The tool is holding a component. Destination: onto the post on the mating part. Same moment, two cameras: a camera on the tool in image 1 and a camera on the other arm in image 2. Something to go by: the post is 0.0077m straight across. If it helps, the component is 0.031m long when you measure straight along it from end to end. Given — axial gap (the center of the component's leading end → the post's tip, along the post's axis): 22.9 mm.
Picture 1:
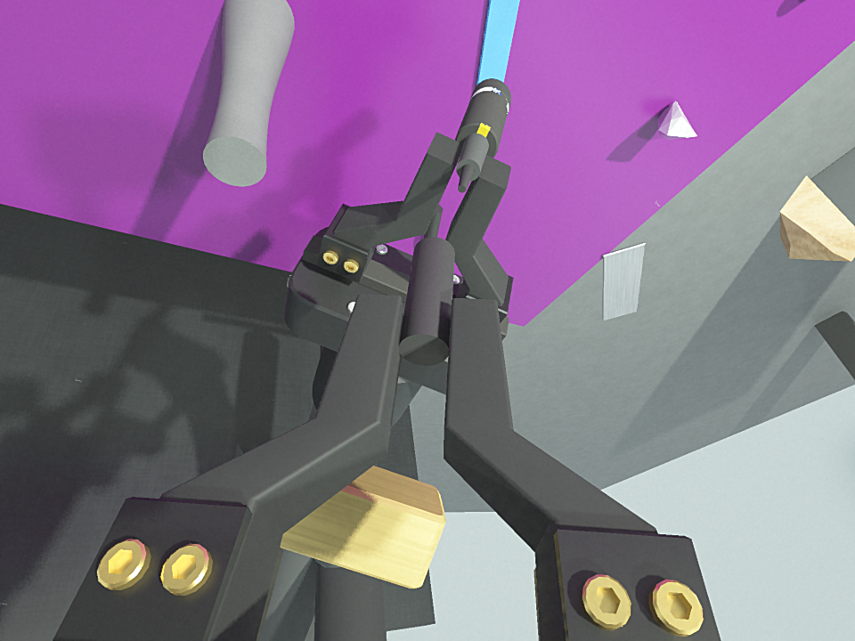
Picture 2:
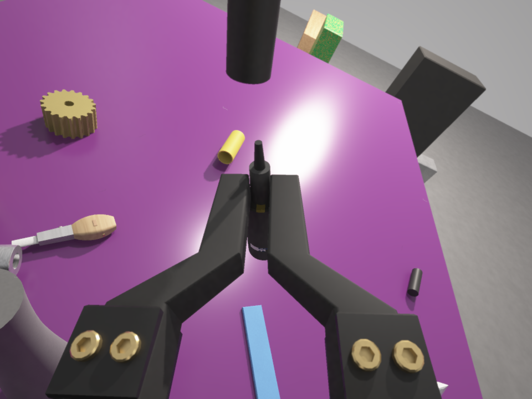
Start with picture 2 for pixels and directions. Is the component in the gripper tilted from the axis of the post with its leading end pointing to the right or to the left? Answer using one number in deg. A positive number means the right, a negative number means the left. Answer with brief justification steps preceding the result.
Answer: Leading end at (248, 74)
10 mm back along its center line: (252, 26)
If it were straight, that would be at (245, 26)
The difference has a component of 7.1 px to the right
At about 4.91 px/mm, that's 7.1 / 4.91 = 1.4 mm
Its back end leans asin(1.4 / 10) = 8° that way, so its leading end points to the left
=> -8

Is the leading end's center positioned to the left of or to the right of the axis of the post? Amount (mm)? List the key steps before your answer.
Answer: Leading end at (248, 74), post at (258, 142)
Gap along the axis ≈ 22.9 mm
Pushed straight on, it lands at (253, 152)
Its miss has a component of 5.1 px to the left
Scale that way ≈ 3.4 px/mm
Offset = 5.1 / 3.4 = 1.5 mm
=> Left, 1.5 mm

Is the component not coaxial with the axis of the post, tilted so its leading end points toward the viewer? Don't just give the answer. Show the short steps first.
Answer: If it were straight, the component would be seen about 65° from end-on
It's seen about 67° from end-on
Its back end leans 67 - 65 = 2° away from the viewer, so its leading end points toward the viewer
=> Yes

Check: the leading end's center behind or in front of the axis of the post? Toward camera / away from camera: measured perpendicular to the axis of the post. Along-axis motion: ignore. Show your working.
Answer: Picture 2: leading end at (248, 74), post at (258, 142)
Picture 1: leading end at (434, 252), post at (461, 189)
Let g be the gap along the axis, d the offset away from picture 2's camera, and s the offset to the right in picture 2
s ≈ -1.5 mm
In picture 2 it looks 15.3 mm out along the axis: 0.79 g + 0.61 d + 0.01 s = 15.3
In picture 1 it looks 16.5 mm out along the axis: 0.55 g - 0.83 d + 0.01 s = 16.5
Solving: g = 23.0 mm, d = -4.7 mm
=> In front
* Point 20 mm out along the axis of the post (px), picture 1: (447, 233)
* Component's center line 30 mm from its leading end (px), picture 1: (424, 347)
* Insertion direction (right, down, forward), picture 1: [0.22, -0.72, 0.65]
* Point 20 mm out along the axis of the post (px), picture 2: (254, 77)
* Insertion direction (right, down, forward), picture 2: [0.02, 0.66, 0.75]
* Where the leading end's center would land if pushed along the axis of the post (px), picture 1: (452, 200)

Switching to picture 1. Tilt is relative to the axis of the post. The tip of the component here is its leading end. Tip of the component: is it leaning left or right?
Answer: Left.

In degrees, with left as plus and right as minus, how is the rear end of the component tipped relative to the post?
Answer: -8°
